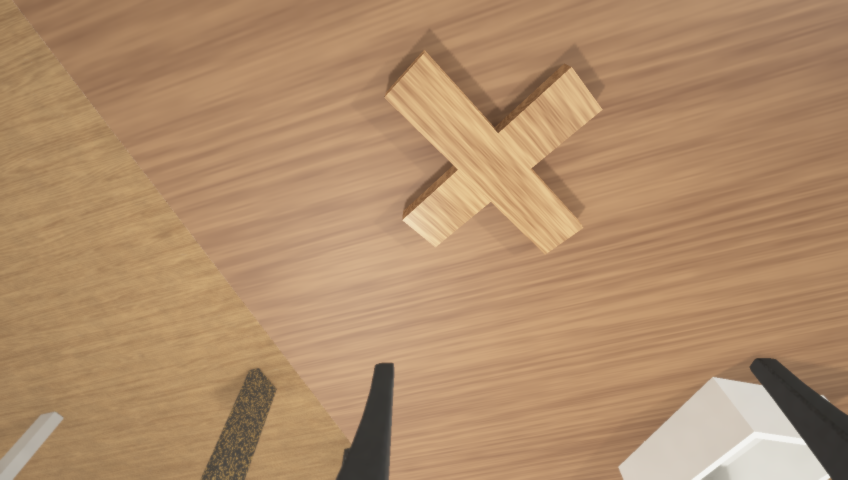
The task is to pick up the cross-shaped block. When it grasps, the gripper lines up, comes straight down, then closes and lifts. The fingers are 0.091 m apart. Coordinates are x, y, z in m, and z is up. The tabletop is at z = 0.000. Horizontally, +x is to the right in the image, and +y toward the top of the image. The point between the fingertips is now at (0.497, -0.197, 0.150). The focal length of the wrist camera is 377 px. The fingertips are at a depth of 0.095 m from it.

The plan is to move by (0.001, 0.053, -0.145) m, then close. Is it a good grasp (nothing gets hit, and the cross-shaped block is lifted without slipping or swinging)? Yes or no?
No

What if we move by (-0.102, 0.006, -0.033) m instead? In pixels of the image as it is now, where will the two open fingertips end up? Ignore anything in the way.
(72, 270) and (363, 267)

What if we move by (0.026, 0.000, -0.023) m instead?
(482, 303) and (779, 300)

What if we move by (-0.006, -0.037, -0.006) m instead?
(382, 426) and (665, 422)

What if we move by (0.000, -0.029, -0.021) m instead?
(401, 370) and (666, 367)

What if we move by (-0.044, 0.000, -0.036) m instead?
(268, 277) and (542, 274)
